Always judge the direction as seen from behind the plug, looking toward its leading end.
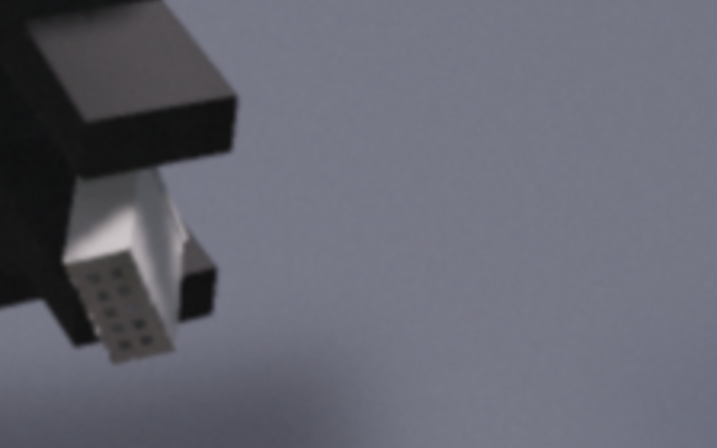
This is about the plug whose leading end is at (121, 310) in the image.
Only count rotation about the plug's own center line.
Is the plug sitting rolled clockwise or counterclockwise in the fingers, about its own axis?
clockwise
